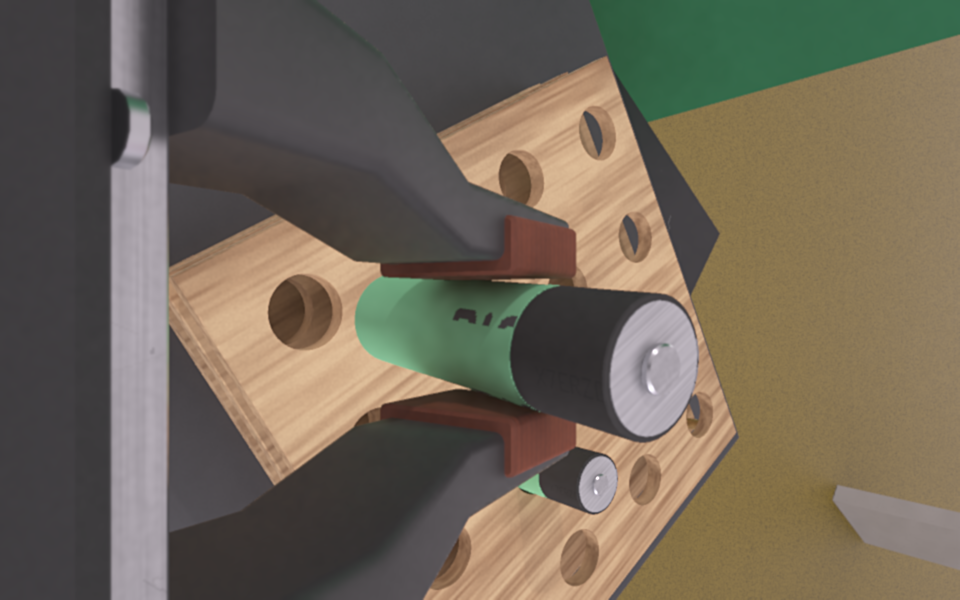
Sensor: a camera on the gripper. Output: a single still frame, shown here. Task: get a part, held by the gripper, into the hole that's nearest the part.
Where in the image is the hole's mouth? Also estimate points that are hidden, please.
(306, 312)

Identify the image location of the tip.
(394, 317)

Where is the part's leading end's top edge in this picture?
(398, 273)

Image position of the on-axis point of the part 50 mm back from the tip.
(568, 351)

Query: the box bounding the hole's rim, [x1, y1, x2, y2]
[268, 273, 342, 350]

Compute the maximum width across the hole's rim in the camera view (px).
77 px

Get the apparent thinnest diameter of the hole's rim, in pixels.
74 px

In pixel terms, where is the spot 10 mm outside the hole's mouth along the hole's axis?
(321, 312)

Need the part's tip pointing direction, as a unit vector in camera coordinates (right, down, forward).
[-0.60, -0.07, 0.80]

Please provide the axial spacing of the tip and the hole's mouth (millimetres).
43 mm

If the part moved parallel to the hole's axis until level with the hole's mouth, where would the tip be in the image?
(313, 313)

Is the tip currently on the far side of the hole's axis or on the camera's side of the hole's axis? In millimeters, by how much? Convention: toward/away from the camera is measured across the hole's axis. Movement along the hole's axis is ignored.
Far side, 2 mm

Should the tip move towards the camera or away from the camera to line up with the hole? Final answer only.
Towards

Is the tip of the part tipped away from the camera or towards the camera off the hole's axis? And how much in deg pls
0°

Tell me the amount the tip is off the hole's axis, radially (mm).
2 mm
